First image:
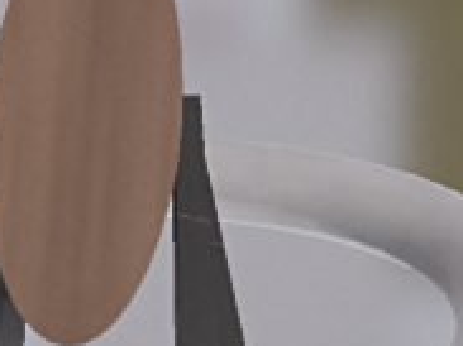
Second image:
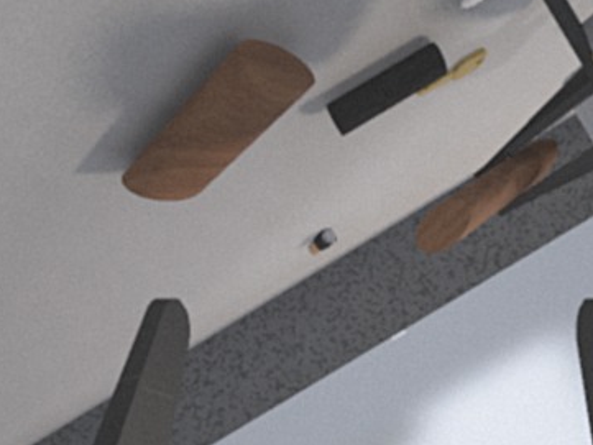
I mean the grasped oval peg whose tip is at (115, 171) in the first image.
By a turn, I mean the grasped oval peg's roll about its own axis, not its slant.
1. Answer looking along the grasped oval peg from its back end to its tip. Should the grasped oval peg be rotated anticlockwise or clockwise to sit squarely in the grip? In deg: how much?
4.1 degrees anticlockwise

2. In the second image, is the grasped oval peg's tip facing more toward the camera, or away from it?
toward

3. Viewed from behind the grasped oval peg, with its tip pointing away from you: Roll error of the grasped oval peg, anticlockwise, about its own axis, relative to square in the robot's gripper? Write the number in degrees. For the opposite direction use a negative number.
-4.1

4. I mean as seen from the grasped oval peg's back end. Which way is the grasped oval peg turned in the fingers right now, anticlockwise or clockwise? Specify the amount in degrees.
4.1 degrees clockwise
